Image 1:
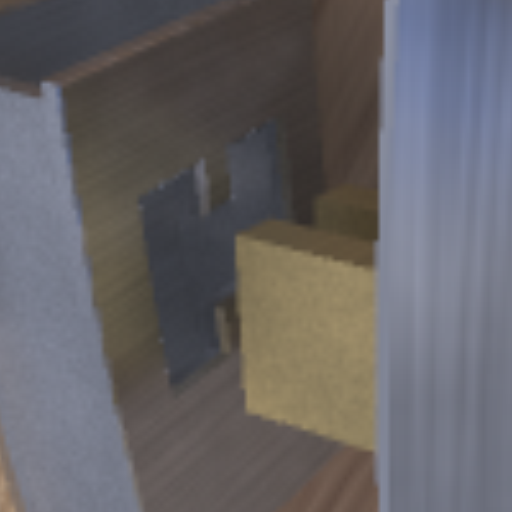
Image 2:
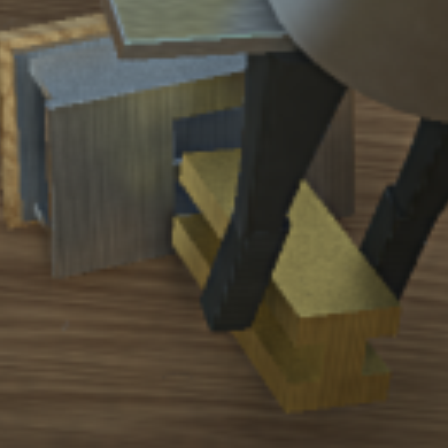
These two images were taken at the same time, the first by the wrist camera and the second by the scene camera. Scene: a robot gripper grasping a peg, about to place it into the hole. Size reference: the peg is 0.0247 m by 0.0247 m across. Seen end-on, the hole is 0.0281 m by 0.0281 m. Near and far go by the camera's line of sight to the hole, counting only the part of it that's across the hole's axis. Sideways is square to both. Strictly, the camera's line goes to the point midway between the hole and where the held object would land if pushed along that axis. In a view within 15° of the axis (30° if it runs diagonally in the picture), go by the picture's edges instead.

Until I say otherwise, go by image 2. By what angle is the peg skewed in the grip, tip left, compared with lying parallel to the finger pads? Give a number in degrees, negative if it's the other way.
2

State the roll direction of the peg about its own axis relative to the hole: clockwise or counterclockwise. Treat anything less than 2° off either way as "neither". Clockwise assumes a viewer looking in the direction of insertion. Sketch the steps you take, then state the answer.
Across its tip, its midline runs from (177, 198) to (270, 189)
Matched to the hole, that would run from (176, 204) to (271, 183)
So it's rolled about 8° clockwise
So: clockwise

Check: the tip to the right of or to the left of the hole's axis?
left

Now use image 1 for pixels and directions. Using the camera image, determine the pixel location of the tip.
(296, 294)

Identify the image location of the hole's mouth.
(227, 254)

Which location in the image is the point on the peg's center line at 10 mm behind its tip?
(356, 310)

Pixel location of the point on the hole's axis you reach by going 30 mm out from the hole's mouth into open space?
(412, 307)

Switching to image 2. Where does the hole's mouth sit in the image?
(230, 161)

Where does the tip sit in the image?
(224, 193)

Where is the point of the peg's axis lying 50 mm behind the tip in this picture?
(305, 306)

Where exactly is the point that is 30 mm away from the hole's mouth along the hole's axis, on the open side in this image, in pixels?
(276, 223)

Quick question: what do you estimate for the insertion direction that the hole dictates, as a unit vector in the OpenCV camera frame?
[-0.32, -0.35, 0.88]

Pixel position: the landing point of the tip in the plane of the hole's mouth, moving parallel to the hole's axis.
(211, 175)

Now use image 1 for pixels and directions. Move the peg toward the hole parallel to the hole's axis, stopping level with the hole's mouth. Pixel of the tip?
(245, 278)
